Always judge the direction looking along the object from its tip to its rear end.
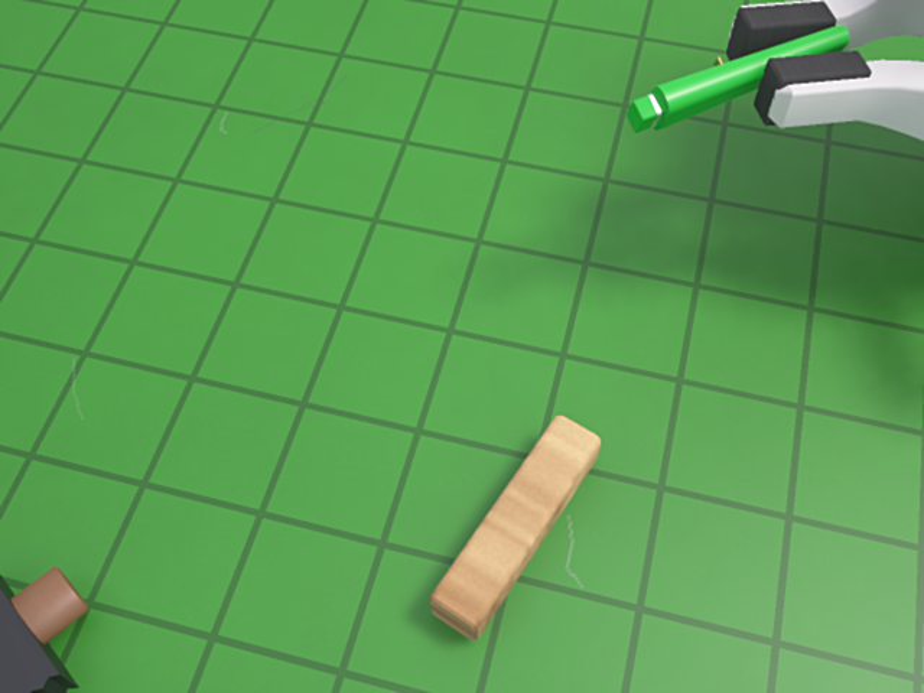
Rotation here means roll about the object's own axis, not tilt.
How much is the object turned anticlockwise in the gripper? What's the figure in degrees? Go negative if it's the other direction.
-25
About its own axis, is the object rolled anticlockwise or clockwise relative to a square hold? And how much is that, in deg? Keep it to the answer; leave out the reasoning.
25 deg clockwise
